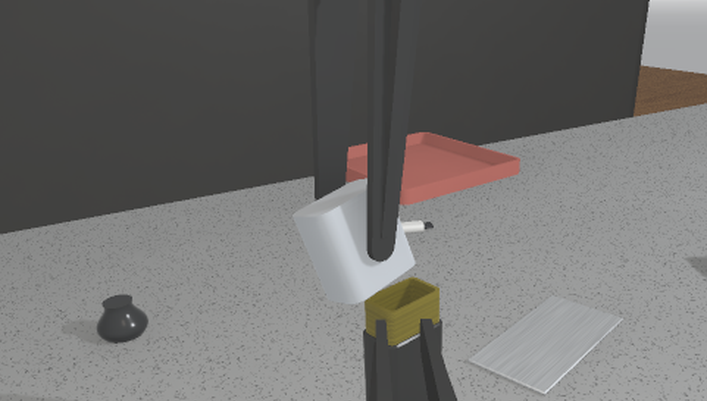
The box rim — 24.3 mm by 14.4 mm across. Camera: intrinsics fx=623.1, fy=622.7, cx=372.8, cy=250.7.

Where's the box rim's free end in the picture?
[402, 294]
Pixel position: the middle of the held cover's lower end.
[372, 281]
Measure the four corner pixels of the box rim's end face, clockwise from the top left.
[361, 299], [412, 275], [442, 289], [390, 314]
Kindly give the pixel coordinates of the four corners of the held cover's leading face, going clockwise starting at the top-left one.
[323, 300], [384, 258], [420, 262], [357, 306]
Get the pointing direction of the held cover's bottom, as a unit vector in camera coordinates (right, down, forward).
[0.34, 0.89, 0.31]
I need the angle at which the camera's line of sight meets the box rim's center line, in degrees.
62 degrees
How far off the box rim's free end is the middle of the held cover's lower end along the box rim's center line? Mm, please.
7.2 mm
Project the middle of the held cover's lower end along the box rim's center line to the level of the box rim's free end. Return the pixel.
[372, 300]
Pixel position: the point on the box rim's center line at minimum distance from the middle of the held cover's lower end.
[402, 275]
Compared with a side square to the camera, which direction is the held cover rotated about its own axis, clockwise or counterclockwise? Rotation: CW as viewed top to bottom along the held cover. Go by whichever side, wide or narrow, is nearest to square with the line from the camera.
Counterclockwise
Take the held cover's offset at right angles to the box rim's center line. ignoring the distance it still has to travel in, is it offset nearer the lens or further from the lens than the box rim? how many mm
nearer the lens, 3.7 mm
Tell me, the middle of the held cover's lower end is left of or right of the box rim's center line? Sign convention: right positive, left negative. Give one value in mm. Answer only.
-10.1
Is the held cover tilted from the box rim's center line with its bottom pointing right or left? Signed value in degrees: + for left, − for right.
-18
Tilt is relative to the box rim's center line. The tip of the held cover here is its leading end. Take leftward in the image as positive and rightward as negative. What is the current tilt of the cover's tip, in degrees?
-18°
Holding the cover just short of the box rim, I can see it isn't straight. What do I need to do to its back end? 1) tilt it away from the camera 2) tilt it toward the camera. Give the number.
2
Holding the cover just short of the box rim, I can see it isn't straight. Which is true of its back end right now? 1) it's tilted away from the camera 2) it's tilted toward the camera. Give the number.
1
